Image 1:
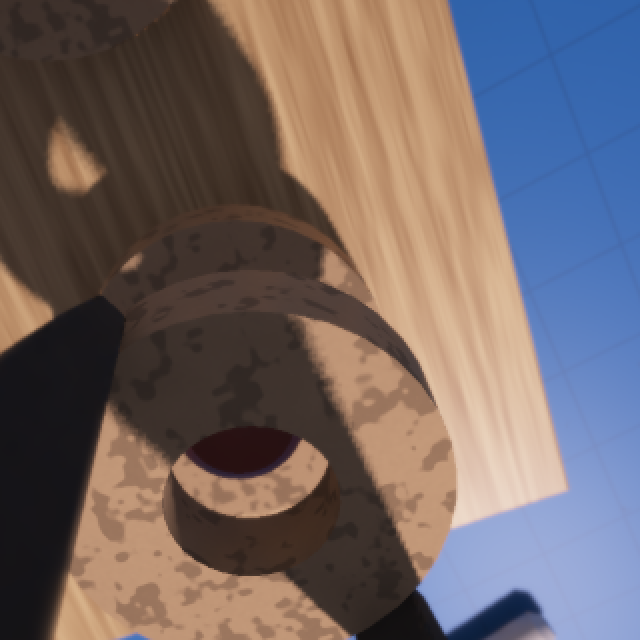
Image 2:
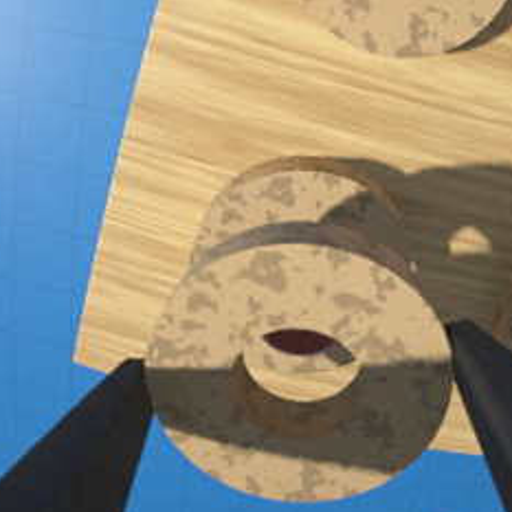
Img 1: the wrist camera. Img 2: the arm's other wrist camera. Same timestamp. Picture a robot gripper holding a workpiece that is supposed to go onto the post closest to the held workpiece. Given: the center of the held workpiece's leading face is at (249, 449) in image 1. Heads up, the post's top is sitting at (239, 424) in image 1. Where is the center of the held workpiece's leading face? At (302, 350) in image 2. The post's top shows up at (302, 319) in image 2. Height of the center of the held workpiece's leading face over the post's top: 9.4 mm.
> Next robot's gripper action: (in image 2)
Swing the workpiece's back end 4° right and 4° to the far side, pivoting on its leading end. Shift the workpiece 1.1 mm to the near side. Then push it straight on.
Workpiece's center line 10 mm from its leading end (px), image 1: (251, 493)
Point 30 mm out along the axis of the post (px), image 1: (246, 534)
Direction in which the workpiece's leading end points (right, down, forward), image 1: [-0.03, -0.51, 0.86]
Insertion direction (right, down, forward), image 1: [-0.05, -0.42, 0.90]
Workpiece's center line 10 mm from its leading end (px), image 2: (298, 379)
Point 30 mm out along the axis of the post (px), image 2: (305, 417)
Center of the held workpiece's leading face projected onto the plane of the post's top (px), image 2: (301, 324)
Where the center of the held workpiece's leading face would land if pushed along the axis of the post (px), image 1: (247, 420)

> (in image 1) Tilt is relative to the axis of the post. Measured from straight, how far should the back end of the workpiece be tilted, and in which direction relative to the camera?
6°, toward the camera

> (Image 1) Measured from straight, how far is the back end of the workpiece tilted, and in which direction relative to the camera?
6°, away from the camera
